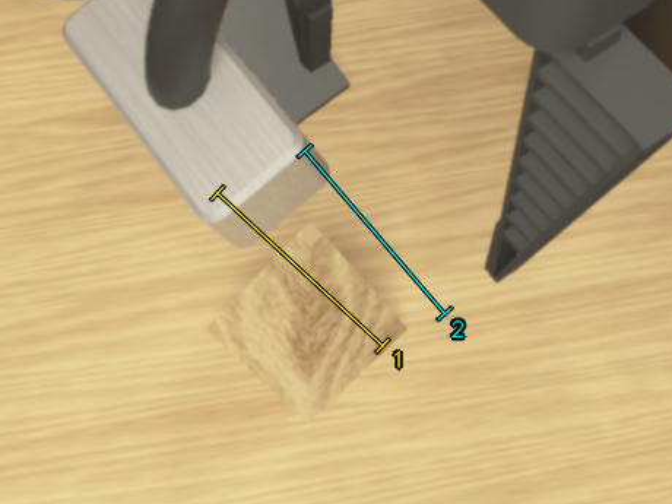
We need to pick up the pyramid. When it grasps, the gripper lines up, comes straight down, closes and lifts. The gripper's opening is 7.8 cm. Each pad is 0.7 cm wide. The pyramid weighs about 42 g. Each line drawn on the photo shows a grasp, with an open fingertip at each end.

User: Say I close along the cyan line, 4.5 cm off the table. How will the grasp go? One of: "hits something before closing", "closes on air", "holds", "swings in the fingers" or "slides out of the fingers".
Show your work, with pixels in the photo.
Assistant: Open fingertips: [304, 150] and [444, 313]
Way in: clear.
Between the pads: nothing. They close 1.1 cm to the side of it.
Answer: closes on air
